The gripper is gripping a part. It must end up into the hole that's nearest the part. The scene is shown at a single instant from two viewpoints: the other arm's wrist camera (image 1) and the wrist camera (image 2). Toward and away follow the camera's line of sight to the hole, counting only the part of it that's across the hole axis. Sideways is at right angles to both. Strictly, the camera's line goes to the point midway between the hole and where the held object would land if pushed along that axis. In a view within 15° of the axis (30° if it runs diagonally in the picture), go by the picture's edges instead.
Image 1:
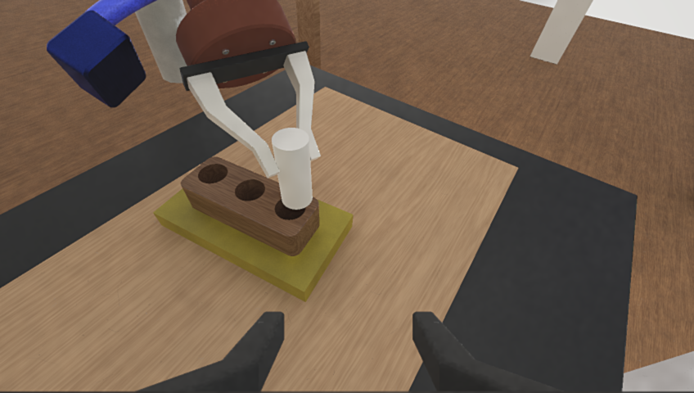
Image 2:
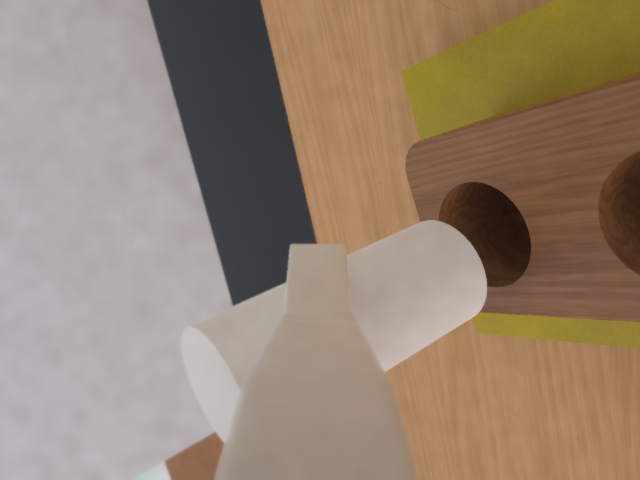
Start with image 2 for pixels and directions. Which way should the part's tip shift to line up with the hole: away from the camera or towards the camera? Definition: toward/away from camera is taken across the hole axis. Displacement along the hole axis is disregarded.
Towards

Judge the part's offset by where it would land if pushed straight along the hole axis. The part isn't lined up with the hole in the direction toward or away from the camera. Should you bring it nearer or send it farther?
Nearer

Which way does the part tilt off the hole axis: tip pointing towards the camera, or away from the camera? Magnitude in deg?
0°

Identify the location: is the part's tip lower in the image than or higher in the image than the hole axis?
Lower

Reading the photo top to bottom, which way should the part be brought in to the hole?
Toward the top
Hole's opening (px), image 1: [290, 207]
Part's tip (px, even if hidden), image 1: [297, 198]
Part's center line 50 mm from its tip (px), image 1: [292, 154]
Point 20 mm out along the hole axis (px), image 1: [288, 192]
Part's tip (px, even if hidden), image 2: [445, 269]
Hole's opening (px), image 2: [481, 235]
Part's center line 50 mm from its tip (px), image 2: [278, 358]
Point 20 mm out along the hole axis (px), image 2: [426, 263]
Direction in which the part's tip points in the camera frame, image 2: [0.78, -0.32, 0.53]
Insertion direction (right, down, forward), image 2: [0.78, -0.32, 0.53]
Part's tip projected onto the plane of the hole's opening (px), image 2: [471, 255]
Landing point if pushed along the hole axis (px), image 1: [298, 205]
